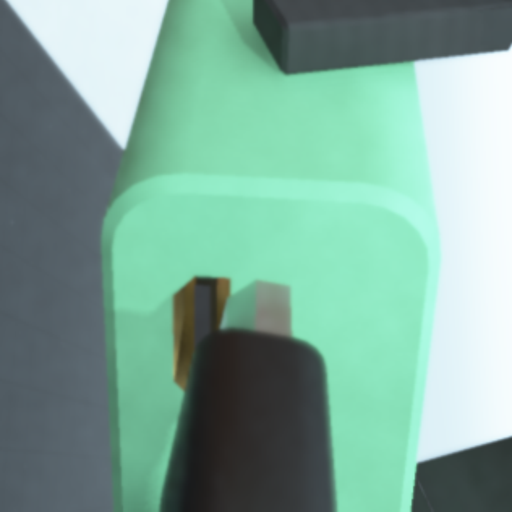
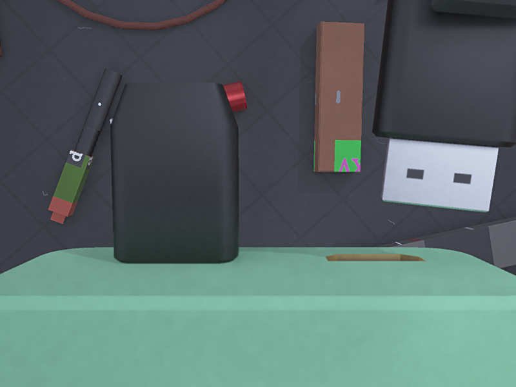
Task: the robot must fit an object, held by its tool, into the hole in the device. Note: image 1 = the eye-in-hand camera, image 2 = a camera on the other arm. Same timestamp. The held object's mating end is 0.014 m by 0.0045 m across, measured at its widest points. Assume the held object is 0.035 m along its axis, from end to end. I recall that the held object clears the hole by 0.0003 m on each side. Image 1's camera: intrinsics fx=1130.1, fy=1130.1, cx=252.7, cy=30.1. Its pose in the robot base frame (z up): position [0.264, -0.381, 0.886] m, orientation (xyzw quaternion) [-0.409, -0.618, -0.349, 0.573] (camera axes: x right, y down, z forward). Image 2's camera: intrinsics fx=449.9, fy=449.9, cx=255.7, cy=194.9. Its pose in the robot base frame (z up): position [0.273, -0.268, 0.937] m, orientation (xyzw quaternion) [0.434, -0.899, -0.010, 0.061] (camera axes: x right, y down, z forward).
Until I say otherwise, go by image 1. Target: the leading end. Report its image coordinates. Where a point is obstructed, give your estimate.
(243, 351)
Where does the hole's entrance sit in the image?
(201, 341)
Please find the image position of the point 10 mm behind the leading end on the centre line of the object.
(241, 441)
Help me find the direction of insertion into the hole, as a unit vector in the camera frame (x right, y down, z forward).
[0.06, -0.45, 0.89]
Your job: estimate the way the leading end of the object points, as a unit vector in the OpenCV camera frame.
[0.01, -0.37, 0.93]
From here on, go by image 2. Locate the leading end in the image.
(430, 204)
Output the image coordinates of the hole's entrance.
(373, 257)
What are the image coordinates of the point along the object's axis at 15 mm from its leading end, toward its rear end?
(445, 98)
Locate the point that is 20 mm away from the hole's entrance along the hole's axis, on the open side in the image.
(375, 126)
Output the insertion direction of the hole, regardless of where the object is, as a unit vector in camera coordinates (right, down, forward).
[0.00, 1.00, 0.09]
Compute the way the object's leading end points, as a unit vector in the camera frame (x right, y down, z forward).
[-0.09, 0.99, 0.13]
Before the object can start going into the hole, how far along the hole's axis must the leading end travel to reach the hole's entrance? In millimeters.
8.6 mm
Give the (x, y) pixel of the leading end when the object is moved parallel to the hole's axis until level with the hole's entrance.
(429, 263)
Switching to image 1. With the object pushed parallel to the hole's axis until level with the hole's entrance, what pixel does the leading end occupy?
(250, 281)
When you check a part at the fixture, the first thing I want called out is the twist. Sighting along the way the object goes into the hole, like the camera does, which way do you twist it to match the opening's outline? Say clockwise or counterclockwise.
counterclockwise
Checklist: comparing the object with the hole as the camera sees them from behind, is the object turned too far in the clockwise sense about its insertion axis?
Yes
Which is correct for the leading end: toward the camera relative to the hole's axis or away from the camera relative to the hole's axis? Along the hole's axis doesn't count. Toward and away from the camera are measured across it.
toward
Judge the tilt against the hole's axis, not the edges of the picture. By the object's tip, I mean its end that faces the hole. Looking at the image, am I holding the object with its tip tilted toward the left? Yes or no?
Yes
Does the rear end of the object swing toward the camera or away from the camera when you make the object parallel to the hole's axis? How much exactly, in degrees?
5.2° away
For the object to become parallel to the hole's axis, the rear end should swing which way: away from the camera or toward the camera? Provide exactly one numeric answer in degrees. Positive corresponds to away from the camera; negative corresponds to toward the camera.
5.2
